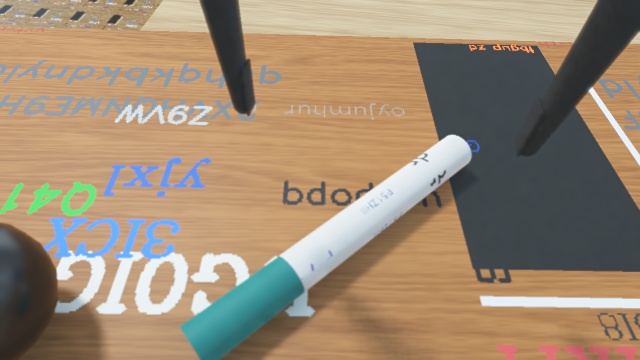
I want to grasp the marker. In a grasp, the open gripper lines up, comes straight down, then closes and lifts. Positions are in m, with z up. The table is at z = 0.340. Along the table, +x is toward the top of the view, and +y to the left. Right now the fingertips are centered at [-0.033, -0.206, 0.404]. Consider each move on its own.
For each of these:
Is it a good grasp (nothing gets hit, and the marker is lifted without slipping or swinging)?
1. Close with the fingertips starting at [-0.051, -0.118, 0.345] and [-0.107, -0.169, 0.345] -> No.
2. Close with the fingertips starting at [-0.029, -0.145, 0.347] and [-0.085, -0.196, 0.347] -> Yes.
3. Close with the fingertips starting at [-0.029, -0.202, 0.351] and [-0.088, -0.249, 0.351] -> No.
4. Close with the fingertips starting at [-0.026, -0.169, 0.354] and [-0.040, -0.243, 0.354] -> No.
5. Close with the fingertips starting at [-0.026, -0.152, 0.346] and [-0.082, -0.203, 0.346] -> Yes.
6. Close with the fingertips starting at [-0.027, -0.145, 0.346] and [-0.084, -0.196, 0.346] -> Yes.
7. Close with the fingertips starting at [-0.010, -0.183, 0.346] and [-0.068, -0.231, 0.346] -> Yes.
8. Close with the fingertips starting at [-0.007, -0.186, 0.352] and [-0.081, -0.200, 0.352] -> No.
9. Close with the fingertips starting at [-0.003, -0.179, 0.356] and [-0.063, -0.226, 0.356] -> No.
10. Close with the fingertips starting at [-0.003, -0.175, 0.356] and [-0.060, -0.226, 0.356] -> No.
